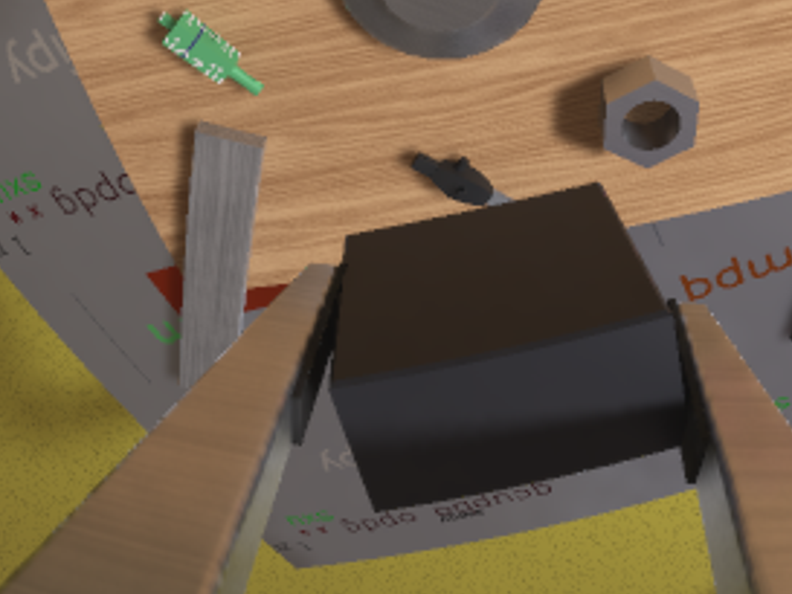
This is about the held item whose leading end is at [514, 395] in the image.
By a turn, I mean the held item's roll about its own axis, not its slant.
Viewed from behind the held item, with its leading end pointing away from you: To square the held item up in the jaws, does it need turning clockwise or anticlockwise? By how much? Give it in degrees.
8° clockwise

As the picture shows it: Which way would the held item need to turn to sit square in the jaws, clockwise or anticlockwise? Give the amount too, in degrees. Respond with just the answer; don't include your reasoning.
8° clockwise

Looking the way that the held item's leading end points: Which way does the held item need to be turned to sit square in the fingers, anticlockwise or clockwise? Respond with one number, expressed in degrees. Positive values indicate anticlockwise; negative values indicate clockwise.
-8
